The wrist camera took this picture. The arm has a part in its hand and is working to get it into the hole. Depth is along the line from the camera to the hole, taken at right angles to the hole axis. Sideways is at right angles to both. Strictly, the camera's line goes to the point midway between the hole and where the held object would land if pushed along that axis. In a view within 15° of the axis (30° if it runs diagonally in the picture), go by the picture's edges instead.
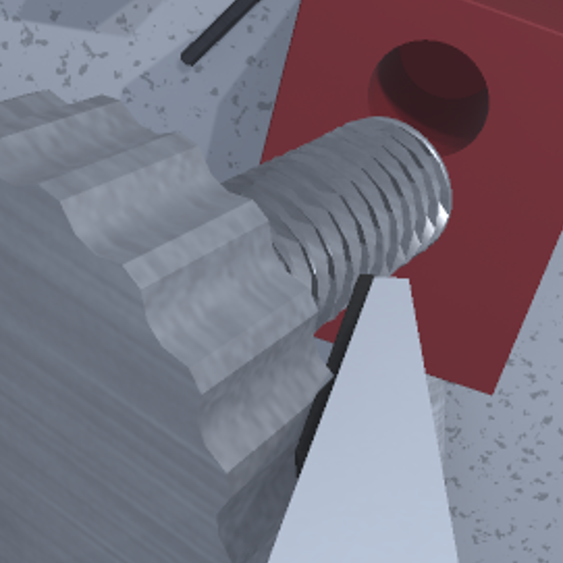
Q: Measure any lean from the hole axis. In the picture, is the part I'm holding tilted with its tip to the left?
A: No
